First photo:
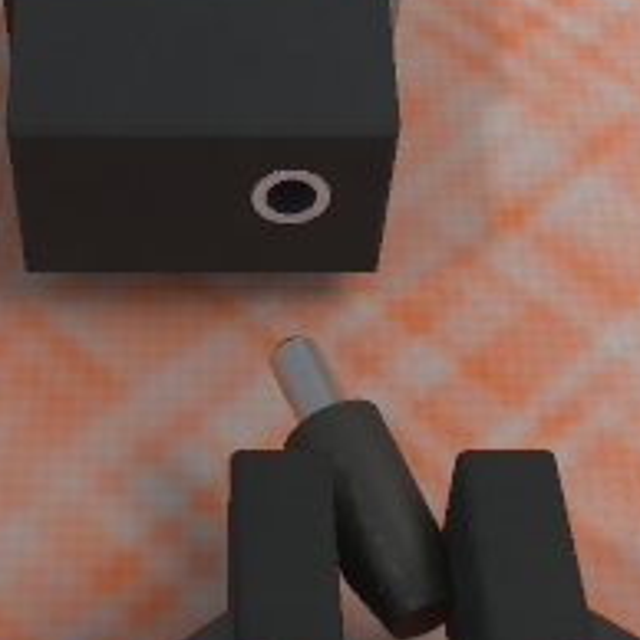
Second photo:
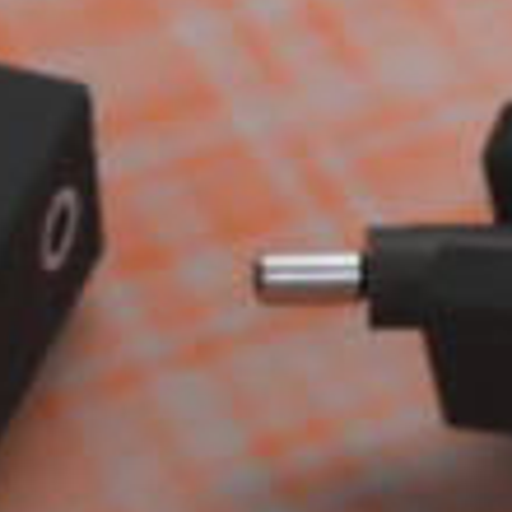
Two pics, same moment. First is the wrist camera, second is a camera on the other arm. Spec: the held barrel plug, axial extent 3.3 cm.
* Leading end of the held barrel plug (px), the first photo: (290, 348)
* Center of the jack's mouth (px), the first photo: (290, 197)
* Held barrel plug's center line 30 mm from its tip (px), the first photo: (409, 590)
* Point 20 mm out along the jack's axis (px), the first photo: (297, 343)
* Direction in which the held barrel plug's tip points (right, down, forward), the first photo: [-0.34, -0.82, 0.46]
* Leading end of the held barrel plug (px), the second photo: (254, 279)
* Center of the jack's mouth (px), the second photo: (59, 229)
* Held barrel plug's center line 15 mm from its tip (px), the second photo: (408, 277)
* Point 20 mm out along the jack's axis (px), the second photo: (246, 275)
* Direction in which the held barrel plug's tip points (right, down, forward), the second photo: [-1.00, 0.01, 0.02]
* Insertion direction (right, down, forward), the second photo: [-0.94, -0.22, 0.27]
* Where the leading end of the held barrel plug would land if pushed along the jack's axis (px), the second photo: (56, 230)
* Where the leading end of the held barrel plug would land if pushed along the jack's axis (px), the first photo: (284, 193)
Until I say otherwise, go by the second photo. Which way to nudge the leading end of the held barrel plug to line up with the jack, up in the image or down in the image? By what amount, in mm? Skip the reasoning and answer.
Up, 0.1 mm
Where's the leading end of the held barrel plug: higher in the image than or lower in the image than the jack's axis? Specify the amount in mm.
Lower, 0.1 mm
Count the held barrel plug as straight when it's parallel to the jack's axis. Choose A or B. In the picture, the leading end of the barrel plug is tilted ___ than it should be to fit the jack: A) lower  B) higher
A
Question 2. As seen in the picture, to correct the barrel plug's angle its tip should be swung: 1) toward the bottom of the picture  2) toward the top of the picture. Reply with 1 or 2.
2
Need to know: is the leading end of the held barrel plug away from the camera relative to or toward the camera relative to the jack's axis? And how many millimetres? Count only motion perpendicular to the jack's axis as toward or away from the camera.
Toward, 0.9 mm
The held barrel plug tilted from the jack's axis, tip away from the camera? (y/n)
No
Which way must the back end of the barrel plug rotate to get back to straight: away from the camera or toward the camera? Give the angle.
Toward the camera, 14°
